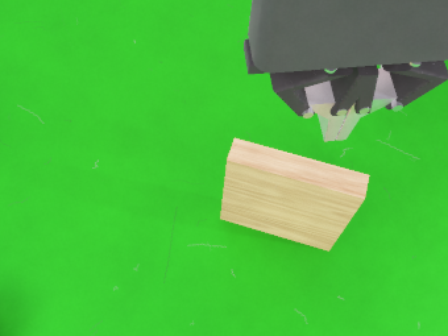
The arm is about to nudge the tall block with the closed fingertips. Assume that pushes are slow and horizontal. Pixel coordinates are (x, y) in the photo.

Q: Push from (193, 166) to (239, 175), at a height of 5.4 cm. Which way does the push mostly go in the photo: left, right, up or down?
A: right

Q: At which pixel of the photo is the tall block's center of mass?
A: (285, 199)

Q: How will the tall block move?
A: It slides along with almost no turn.
